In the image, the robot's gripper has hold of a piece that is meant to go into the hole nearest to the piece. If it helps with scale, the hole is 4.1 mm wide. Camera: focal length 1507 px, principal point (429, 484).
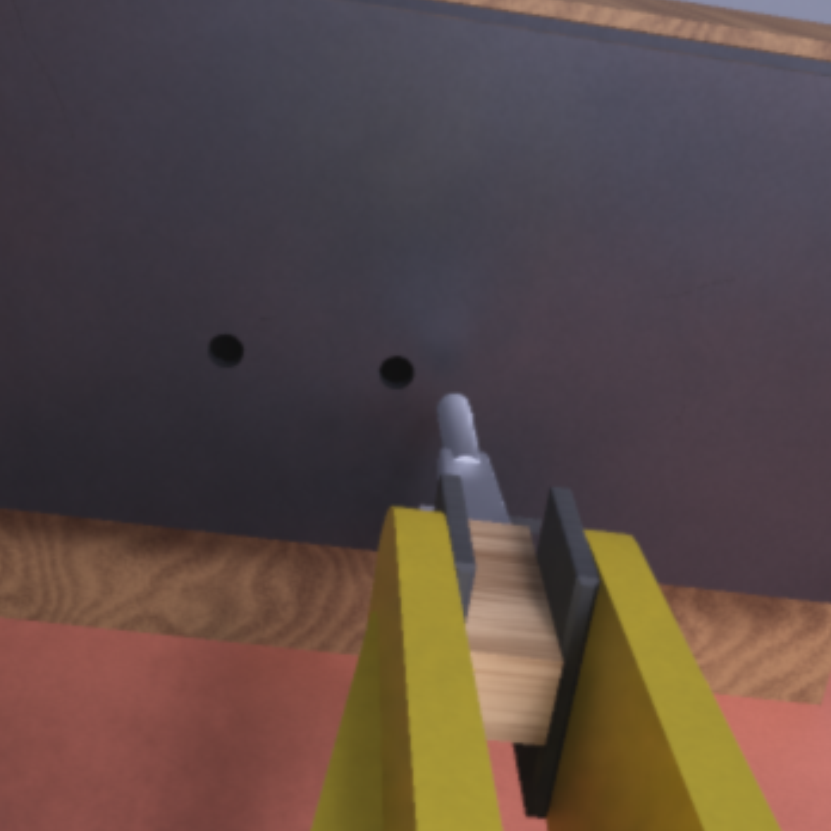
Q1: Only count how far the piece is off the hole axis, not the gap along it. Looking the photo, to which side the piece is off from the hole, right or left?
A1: Right

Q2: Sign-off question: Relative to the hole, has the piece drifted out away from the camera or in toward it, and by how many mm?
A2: Out away from the camera, 2.0 mm

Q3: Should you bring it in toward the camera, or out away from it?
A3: In toward the camera

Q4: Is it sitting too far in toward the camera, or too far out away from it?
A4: Too far out away from it
